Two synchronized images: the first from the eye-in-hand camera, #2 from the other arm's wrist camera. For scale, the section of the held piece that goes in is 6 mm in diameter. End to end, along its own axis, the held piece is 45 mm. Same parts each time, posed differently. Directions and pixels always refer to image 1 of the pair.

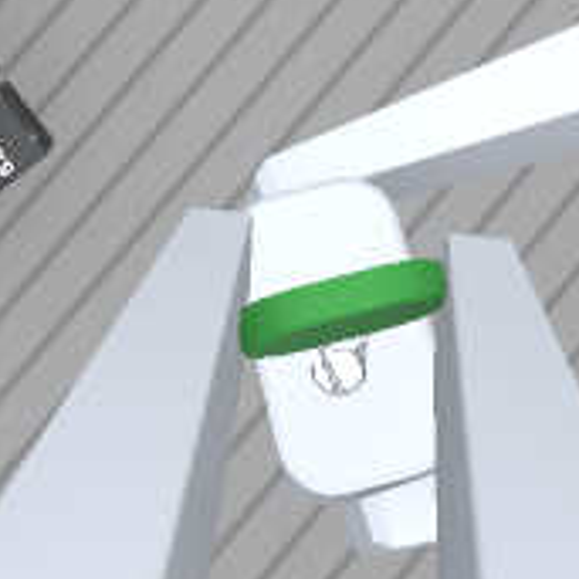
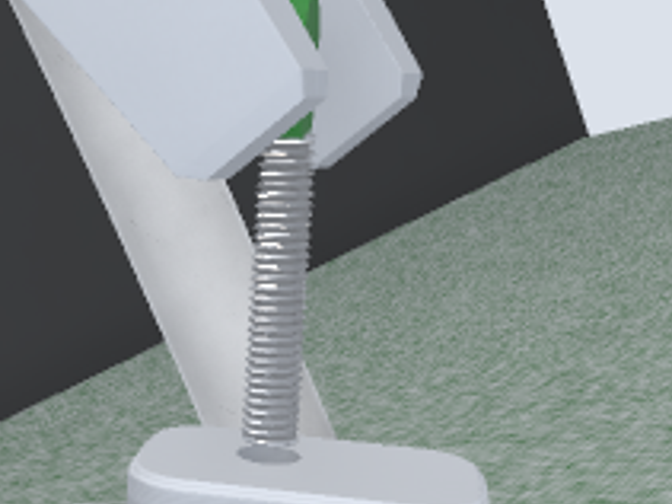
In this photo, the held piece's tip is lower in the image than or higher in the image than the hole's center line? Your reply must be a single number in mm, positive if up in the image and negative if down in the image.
0
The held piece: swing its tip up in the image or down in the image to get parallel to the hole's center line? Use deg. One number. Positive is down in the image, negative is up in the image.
0
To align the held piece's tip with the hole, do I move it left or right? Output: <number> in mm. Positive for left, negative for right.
0

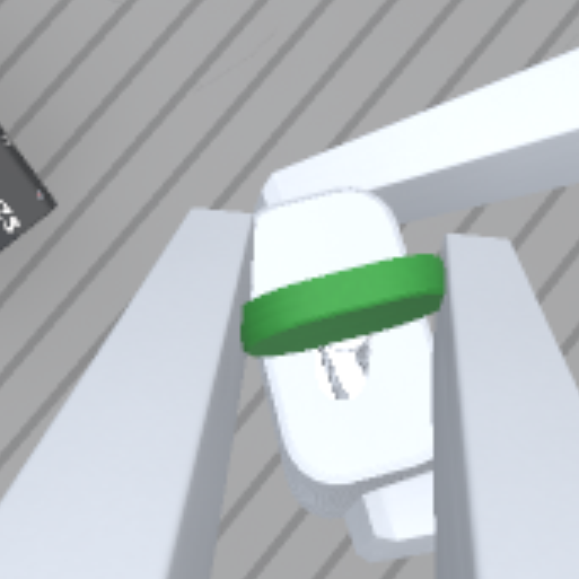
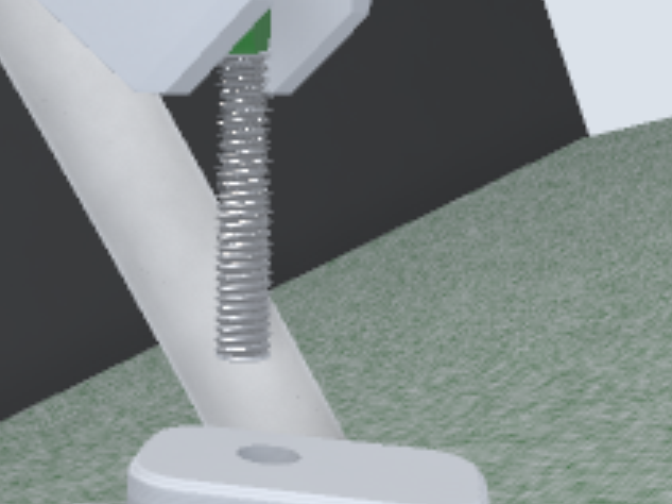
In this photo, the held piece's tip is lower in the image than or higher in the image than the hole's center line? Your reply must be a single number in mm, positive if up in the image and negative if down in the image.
-4
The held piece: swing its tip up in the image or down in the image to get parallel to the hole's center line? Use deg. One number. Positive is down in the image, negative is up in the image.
4
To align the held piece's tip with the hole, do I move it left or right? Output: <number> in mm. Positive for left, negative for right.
0

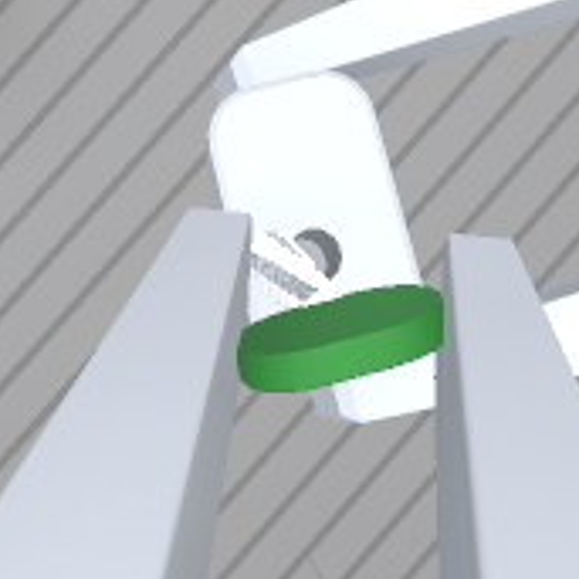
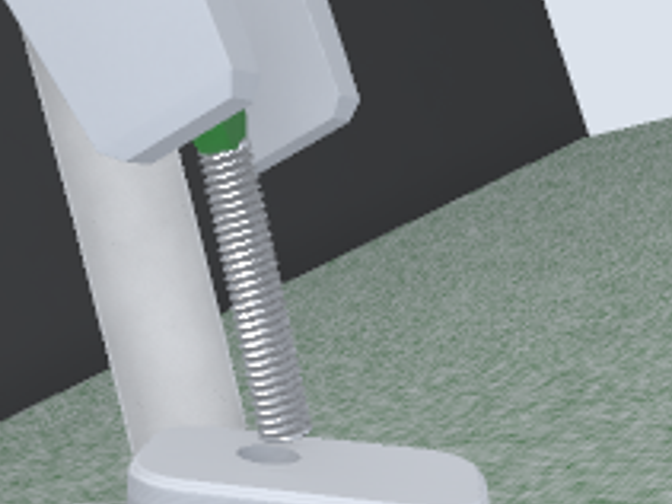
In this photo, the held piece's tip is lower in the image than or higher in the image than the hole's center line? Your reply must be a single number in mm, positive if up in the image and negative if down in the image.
0
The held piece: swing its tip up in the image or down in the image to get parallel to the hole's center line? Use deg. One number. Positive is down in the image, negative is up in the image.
14
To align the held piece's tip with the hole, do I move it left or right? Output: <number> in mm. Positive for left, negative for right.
-5
